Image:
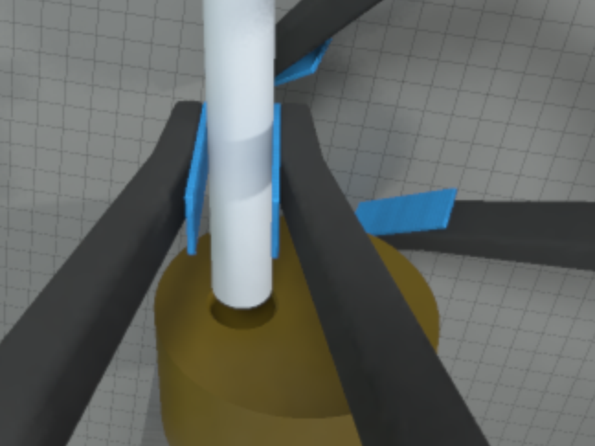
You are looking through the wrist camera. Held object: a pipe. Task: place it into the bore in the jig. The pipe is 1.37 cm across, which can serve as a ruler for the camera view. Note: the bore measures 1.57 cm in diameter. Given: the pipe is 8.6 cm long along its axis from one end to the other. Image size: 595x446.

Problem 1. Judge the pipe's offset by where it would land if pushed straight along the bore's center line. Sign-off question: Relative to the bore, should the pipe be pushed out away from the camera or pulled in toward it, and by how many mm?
Out away from the camera, 2.3 mm

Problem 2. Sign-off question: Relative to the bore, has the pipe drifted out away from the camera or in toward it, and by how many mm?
In toward the camera, 2.3 mm

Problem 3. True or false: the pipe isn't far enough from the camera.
True

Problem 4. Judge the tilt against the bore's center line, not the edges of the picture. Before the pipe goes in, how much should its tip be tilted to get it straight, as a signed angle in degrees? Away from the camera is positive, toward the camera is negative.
-2.8°

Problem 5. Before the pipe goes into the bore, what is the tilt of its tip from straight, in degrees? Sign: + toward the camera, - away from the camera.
-2.8°
